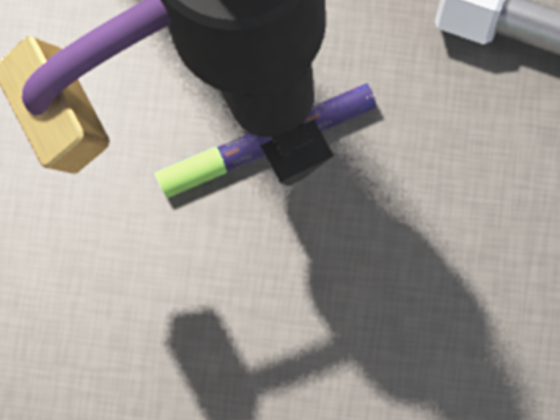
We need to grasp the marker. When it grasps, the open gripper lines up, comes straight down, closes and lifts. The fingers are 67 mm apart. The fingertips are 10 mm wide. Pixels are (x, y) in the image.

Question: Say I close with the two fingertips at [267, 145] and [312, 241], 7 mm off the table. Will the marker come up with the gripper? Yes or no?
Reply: No
